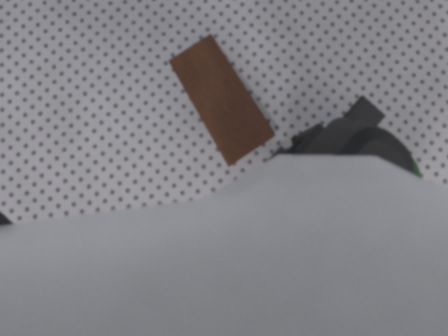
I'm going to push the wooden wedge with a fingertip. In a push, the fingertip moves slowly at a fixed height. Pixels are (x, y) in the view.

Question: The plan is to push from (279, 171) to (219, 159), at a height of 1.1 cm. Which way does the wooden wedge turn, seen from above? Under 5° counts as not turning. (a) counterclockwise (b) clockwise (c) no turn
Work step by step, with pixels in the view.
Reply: In the view, it goes mostly left.
The center of mass is at (228, 109).
The push's line passes below the center of mass.
Pushing left, below the center of mass, turns it clockwise.
Answer: b
